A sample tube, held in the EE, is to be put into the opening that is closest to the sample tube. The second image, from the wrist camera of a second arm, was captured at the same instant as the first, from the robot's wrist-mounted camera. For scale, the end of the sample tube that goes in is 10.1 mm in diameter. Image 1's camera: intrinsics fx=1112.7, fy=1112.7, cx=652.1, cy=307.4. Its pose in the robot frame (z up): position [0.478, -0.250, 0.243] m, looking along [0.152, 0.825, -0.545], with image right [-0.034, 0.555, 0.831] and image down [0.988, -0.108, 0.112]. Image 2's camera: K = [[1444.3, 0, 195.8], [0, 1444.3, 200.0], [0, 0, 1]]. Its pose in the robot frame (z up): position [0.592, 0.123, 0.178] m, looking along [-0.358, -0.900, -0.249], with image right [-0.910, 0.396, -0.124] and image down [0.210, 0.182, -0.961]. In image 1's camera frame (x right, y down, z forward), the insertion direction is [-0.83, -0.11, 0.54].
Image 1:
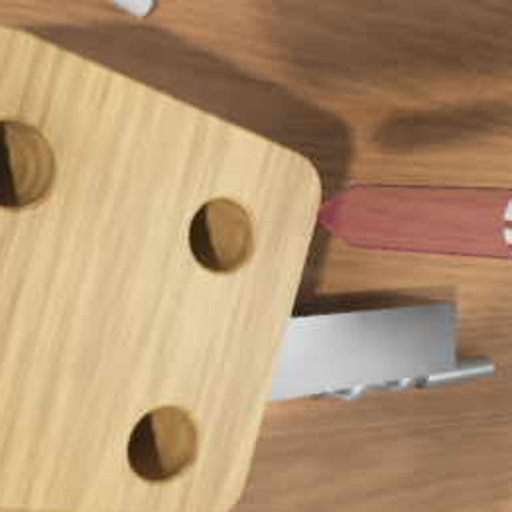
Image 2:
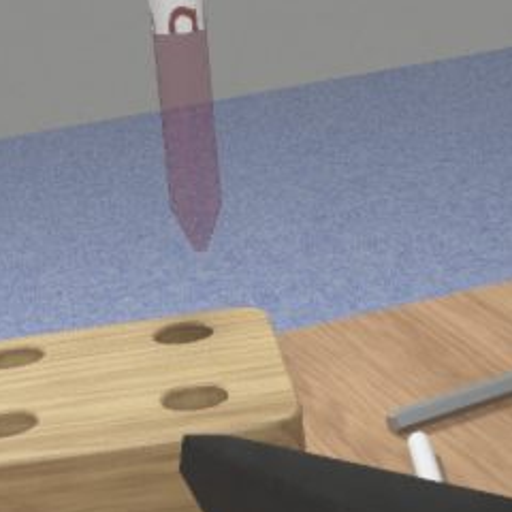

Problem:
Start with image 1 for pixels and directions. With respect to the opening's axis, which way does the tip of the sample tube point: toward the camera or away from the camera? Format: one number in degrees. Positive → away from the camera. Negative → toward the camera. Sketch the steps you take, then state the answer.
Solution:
If it were straight, the sample tube would be seen about 40° from end-on
It's seen about 40° from end-on
Its back end leans 40 - 40 = 0°
Final answer: 0

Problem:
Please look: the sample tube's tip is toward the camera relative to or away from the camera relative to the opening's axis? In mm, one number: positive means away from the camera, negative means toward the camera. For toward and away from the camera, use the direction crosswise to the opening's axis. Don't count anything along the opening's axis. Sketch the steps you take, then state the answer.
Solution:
Image 1: tip at (321, 213), opening at (223, 235)
Image 2: tip at (200, 249), opening at (195, 396)
Let g be the gap along the axis, d the offset away from image 1's camera, and s the offset downward in image 1
s ≈ -5.5 mm
In image 1 it looks 14.3 mm out along the axis: 0.58 g + 0.81 d + 0.02 s = 14.3
In image 2 it looks 27.9 mm out along the axis: 0.93 g - 0.37 d - 0.08 s = 27.9
Solving: g = 28.5 mm, d = -2.6 mm
Final answer: -2.6

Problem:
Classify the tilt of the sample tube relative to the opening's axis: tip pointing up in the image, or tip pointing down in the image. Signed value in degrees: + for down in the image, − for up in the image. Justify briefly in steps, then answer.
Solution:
Tip at (321, 213)
30 mm back along its center line: (458, 220)
If it were straight, that would be at (457, 227)
The difference has a component of 6.5 px up in the image
At about 6.78 px/mm, that's 6.5 / 6.78 = 1.0 mm
Its back end leans asin(1.0 / 30) = 2° that way, so its tip points down in the image
Final answer: +2

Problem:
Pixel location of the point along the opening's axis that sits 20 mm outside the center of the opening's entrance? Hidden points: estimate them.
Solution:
(297, 244)

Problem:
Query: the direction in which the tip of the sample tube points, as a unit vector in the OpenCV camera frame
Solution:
[-0.84, -0.08, 0.54]

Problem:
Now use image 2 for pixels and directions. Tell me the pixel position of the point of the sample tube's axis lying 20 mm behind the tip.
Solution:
(190, 150)

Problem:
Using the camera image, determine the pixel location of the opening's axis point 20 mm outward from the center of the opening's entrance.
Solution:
(182, 300)

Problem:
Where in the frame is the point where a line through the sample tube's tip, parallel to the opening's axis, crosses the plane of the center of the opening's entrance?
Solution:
(217, 385)

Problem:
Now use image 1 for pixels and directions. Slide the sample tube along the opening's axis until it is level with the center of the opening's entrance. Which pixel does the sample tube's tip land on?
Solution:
(213, 203)

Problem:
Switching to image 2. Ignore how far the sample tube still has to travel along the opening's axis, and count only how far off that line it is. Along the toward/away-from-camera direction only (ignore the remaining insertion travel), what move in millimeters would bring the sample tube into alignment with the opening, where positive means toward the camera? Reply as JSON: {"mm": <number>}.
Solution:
{"mm": 3.9}

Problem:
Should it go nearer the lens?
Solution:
Yes

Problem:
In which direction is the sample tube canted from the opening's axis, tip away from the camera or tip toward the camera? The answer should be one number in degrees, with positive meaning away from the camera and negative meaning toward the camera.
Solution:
0

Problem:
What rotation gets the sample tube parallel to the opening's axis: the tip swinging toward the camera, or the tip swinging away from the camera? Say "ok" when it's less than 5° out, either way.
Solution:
ok
